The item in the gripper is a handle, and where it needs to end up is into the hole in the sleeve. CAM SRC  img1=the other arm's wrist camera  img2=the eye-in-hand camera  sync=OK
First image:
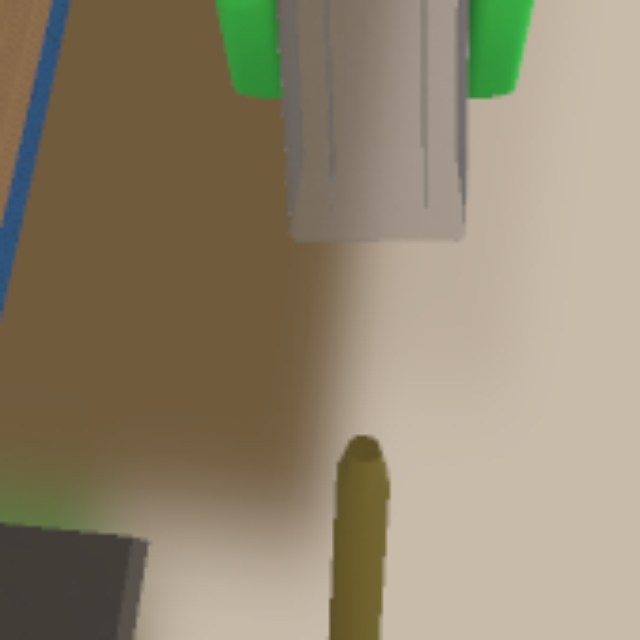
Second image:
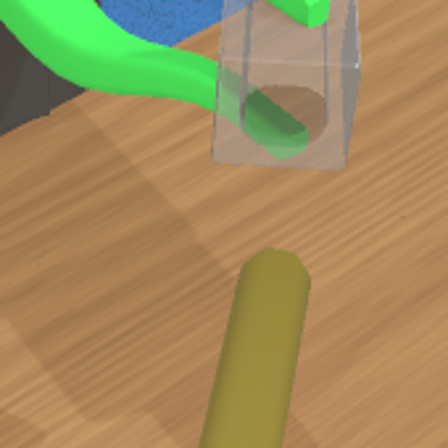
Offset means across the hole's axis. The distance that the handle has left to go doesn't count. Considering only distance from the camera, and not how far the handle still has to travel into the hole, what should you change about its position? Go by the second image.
Move it closer to the camera

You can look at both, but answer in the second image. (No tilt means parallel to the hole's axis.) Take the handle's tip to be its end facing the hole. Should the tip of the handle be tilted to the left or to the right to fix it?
The tip should be tilted to the left.

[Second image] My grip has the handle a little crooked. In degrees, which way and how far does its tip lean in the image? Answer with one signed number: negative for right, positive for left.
-6.7°

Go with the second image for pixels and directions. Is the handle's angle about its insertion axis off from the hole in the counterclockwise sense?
No.

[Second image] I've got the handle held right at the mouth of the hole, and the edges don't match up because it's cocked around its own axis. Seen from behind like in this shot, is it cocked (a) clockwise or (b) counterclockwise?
a

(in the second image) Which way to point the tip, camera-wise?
Away from the camera.
